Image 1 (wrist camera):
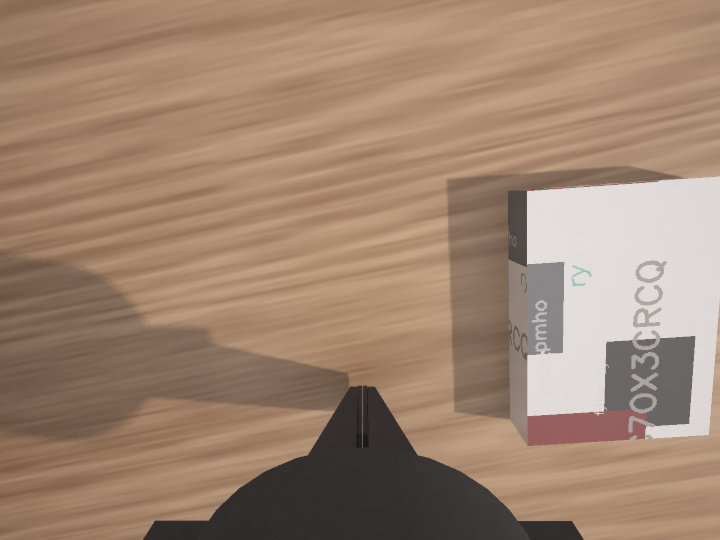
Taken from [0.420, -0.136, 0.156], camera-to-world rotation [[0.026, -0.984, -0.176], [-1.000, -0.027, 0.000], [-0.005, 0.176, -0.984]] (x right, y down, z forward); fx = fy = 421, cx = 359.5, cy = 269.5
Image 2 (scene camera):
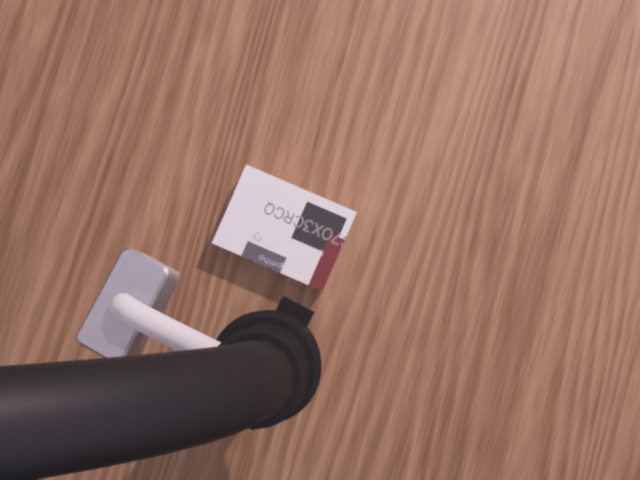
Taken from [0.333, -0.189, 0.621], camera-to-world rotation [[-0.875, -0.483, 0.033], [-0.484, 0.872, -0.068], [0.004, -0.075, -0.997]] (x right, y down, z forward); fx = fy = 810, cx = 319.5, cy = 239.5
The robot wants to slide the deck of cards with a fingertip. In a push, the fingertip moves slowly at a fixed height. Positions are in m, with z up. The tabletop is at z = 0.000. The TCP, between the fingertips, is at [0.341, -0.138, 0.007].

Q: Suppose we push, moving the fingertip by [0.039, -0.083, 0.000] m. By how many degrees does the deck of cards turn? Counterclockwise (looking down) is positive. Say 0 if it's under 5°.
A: 0

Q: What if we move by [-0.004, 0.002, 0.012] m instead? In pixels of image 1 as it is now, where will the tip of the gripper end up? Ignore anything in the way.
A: [356, 431]
